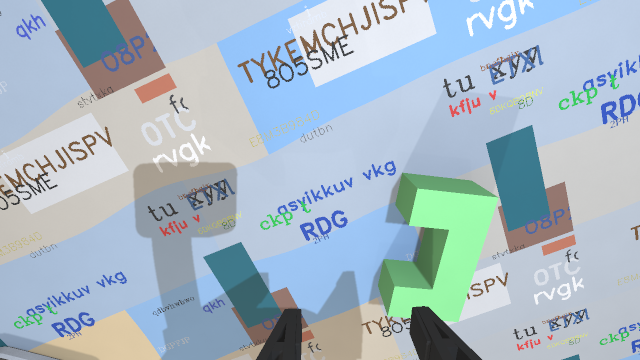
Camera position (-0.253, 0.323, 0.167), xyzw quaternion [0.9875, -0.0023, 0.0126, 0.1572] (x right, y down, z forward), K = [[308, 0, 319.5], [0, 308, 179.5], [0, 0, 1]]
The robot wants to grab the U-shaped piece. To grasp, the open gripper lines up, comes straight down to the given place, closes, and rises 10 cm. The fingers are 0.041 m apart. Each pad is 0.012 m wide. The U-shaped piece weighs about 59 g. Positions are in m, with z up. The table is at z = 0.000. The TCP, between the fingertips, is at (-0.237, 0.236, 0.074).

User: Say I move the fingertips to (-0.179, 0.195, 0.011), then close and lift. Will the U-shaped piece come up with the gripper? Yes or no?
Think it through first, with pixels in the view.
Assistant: Open fingertips: (400, 298) and (466, 297)
Their height above the table: 0.011 m
Way in: a finger hits the U-shaped piece at (407, 317).
Answer: No

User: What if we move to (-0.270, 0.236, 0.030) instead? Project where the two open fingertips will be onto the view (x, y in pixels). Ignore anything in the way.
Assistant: (238, 258) and (319, 257)

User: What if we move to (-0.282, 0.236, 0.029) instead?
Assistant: (216, 257) and (297, 256)

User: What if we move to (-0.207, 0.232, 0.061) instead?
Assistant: (374, 306) and (470, 305)

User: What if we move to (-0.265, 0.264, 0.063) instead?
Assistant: (228, 242) and (336, 240)

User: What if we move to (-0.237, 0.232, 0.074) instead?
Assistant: (301, 331) and (409, 329)

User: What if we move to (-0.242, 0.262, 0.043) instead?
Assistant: (291, 224) and (383, 222)

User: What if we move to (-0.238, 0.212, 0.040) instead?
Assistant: (302, 309) and (383, 307)
